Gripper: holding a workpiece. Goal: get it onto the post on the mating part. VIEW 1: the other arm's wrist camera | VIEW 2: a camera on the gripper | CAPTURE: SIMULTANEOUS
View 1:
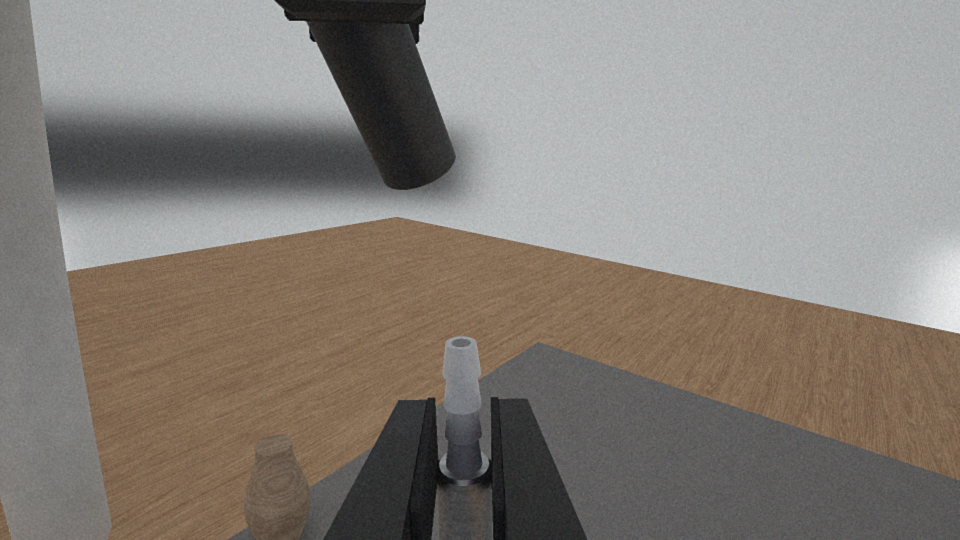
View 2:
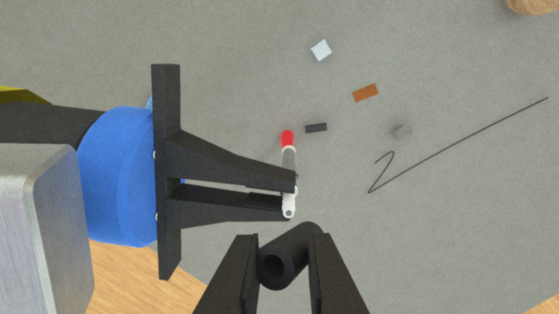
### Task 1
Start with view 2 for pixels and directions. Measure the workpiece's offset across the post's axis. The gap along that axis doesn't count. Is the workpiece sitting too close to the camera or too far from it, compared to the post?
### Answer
Too close
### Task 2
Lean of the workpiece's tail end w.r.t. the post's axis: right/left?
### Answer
left
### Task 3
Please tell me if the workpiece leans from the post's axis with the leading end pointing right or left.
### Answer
right
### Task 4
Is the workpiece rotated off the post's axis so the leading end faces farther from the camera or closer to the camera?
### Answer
farther
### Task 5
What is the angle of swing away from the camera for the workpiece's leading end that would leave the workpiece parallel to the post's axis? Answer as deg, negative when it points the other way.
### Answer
-20.9
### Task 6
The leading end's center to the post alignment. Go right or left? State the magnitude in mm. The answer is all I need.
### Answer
left, 7.9 mm
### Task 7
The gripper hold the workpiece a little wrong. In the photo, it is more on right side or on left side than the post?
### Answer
Right side
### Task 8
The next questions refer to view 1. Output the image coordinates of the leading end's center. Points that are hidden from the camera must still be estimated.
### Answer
(420, 168)
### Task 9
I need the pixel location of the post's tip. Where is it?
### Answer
(461, 342)
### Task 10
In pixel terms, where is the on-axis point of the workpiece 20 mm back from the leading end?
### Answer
(366, 40)
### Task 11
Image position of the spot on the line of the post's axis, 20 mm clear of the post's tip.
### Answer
(457, 220)
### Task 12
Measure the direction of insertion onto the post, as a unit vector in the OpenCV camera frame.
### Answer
[0.01, 0.96, 0.29]
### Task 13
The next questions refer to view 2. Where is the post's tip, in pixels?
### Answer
(288, 213)
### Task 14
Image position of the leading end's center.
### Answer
(309, 237)
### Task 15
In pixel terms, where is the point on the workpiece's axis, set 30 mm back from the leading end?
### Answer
(276, 263)
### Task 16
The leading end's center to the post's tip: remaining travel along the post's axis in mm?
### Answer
26.9 mm
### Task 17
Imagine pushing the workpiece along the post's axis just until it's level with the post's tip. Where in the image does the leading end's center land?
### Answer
(305, 203)
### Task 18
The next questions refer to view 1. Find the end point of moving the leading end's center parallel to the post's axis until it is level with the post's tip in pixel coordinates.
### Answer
(427, 326)
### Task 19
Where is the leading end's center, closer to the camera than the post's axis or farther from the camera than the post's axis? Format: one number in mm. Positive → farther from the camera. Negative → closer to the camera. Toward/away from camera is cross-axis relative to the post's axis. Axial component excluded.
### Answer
7.4
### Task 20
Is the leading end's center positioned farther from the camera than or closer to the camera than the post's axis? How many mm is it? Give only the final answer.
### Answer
farther, 7.4 mm
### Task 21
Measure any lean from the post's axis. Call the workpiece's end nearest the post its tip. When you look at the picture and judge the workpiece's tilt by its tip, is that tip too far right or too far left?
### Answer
The tip is too far right.
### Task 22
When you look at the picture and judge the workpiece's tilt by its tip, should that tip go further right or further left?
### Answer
The tip should go further left.
